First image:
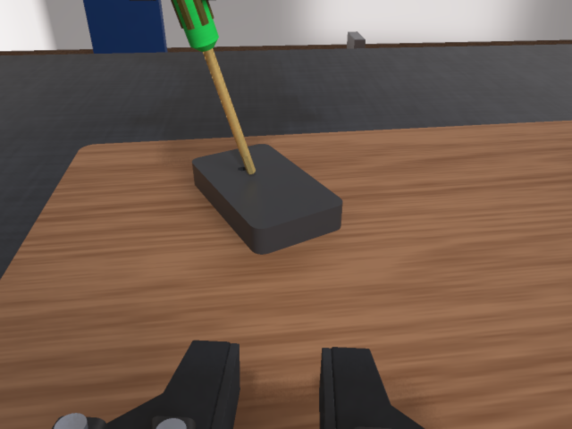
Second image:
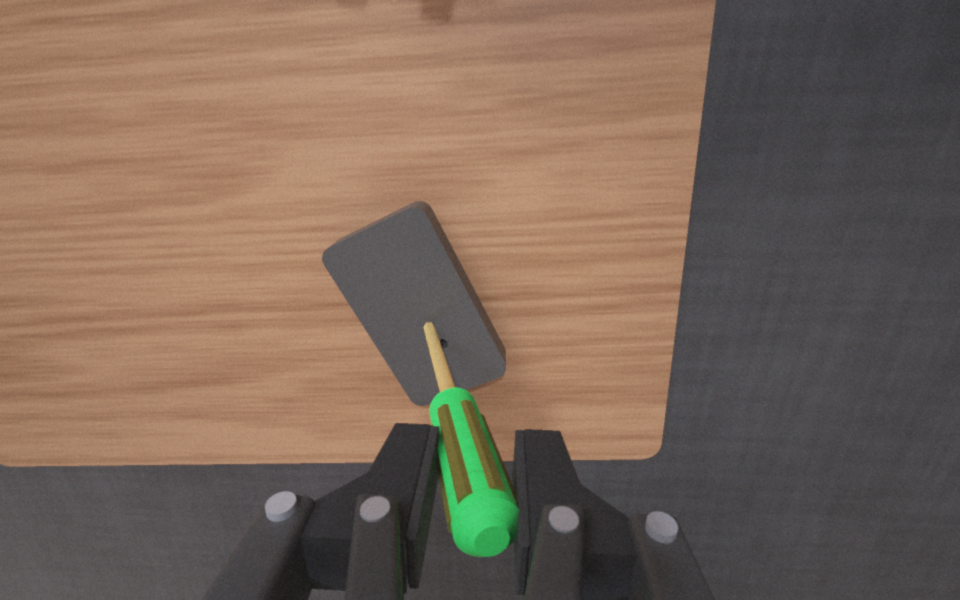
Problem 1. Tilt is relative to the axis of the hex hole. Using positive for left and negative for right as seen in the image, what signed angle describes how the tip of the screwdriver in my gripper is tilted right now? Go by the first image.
-15°
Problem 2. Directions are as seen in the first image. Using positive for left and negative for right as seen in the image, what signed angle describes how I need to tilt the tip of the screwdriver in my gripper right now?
15°
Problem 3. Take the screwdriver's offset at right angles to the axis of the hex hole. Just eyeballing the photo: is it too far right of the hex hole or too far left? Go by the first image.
It's too far right.
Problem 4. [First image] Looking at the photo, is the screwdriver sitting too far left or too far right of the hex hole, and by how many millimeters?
Too far right, 4.2 mm
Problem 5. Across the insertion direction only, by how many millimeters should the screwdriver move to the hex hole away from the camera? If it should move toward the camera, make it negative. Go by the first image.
+8.6 mm
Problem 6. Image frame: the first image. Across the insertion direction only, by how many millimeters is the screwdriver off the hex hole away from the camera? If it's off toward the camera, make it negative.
-8.6 mm
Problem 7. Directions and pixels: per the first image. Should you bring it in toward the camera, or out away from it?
Out away from it
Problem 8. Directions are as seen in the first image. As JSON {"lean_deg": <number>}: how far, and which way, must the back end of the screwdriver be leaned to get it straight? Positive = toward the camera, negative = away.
{"lean_deg": -7}
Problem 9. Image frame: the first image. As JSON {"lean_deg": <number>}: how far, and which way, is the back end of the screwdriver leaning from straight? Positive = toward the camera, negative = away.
{"lean_deg": 7}
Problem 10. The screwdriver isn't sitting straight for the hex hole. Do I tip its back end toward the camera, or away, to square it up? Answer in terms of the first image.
Away
